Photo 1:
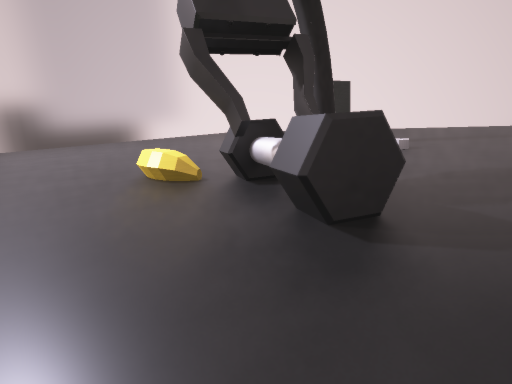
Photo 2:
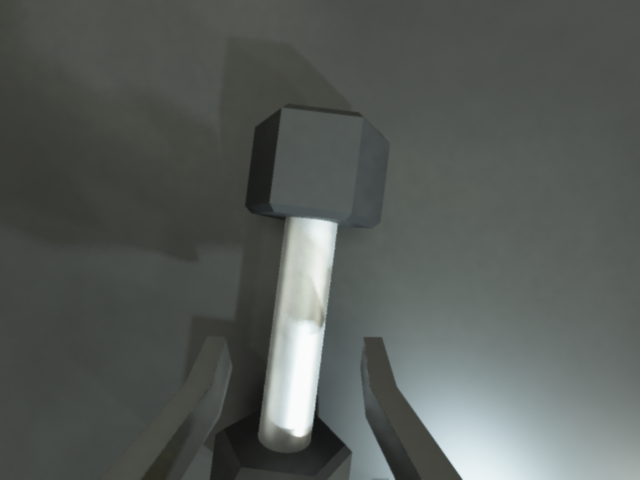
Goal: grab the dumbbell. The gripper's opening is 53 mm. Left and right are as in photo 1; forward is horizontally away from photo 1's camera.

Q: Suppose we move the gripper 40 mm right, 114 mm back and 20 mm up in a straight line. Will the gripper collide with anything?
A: No
